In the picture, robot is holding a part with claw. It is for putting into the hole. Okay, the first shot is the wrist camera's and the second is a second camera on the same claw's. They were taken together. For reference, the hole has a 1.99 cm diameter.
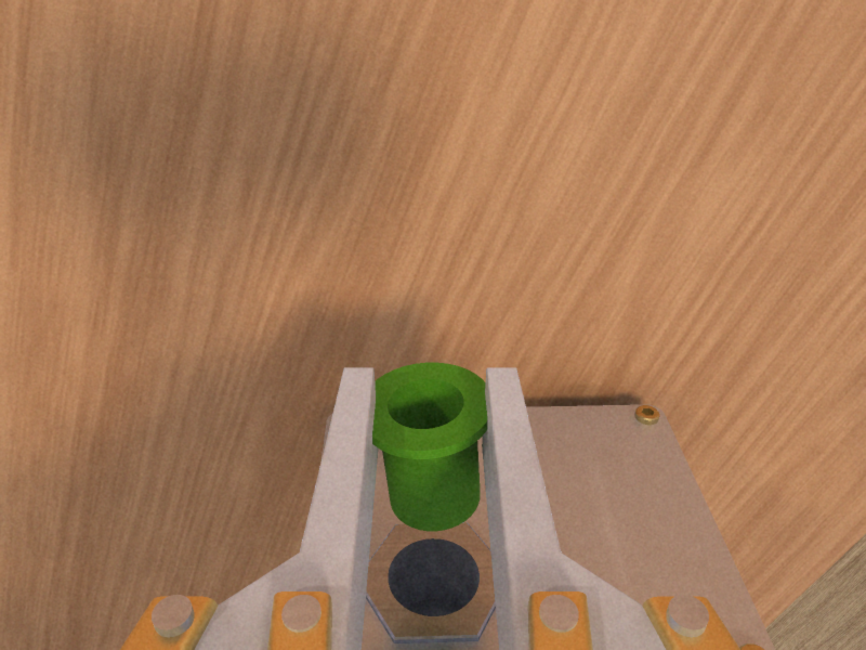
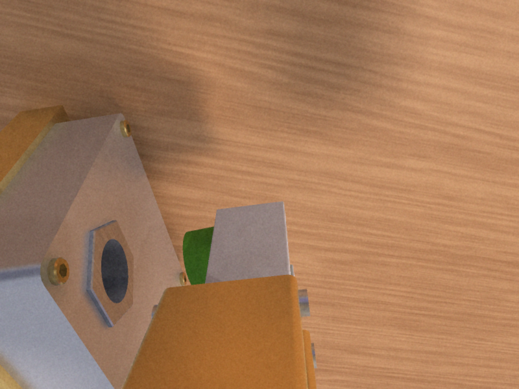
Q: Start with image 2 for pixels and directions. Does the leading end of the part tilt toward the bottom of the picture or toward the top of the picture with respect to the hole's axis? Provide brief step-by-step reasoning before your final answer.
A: Leading end at (192, 260)
10 mm back along its center line: (224, 254)
If it were straight, that would be at (224, 255)
The difference has a component of 1.7 px toward the top of the picture
At about 3.29 px/mm, that's 1.7 / 3.29 = 0.5 mm
Its back end leans asin(0.5 / 10) = 3° that way, so its leading end points toward the bottom of the picture
So: down
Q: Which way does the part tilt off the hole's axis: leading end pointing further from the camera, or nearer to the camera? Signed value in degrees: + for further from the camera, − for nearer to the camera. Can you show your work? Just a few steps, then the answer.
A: Leading end at (192, 260)
10 mm back along its center line: (224, 254)
If it were straight, that would be at (224, 255)
The difference has a component of 0.3 px nearer to the camera
At about 0.53 px/mm, that's 0.3 / 0.53 = 0.6 mm
Its back end leans asin(0.6 / 10) = 3° that way, so its leading end points further from the camera
So: +3
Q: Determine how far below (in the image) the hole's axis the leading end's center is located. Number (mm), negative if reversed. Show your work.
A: Leading end at (192, 260), hole at (115, 270)
Gap along the axis ≈ 24.5 mm
Pushed straight in, it lands at (116, 270)
Its miss has a component of 0.1 px toward the top of the picture
Scale that way ≈ 3.24 px/mm
Offset = 0.1 / 3.24 = 0.0 mm
So: 0.0
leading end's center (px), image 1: (435, 495)
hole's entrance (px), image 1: (433, 575)
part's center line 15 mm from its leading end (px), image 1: (429, 439)
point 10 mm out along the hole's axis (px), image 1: (433, 544)
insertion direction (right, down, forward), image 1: [0.00, 0.84, 0.55]
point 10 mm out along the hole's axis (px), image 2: (146, 266)
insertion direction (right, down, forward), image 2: [-0.99, 0.14, 0.07]
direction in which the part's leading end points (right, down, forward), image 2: [-0.97, 0.20, 0.11]
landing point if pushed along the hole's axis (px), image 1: (434, 574)
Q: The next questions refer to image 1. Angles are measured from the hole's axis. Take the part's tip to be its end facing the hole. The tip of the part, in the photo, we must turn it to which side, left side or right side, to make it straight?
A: left
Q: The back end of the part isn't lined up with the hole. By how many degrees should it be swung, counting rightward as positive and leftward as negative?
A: +4°
